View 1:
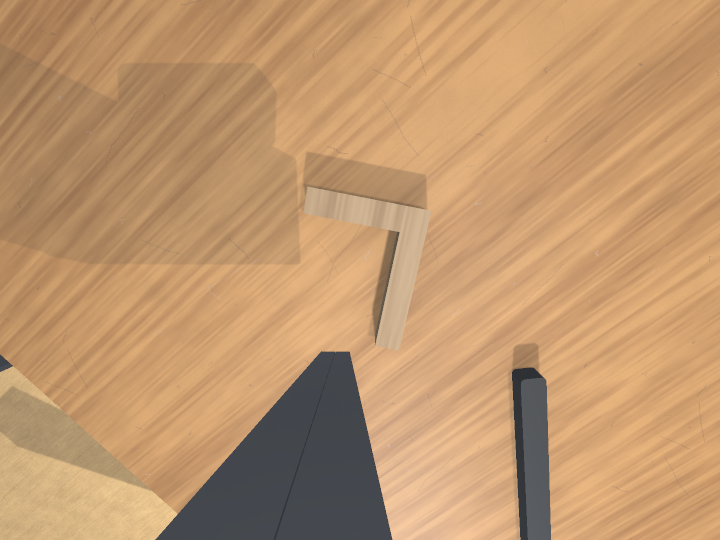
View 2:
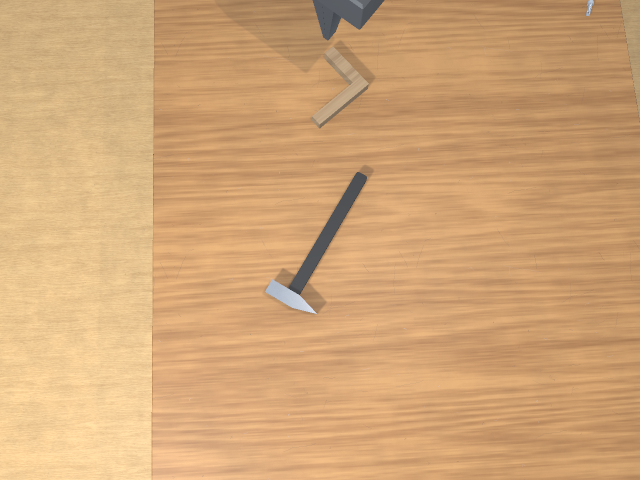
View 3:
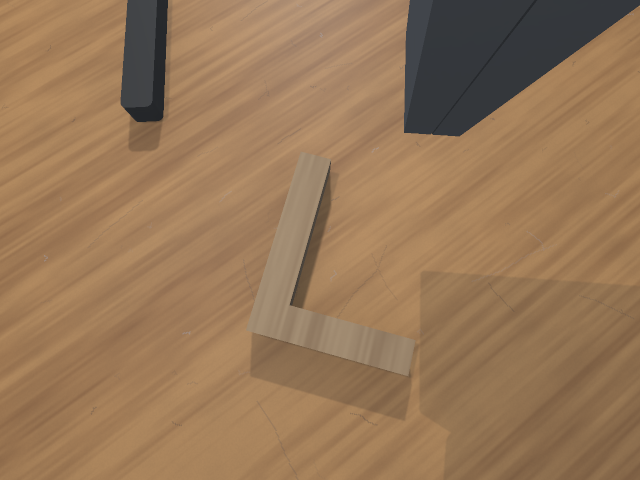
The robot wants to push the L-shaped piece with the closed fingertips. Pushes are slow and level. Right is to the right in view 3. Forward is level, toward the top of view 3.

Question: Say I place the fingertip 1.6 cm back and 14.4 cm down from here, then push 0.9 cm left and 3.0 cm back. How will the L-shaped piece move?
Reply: It slides, and turns clockwise by about 10° (seen from above).
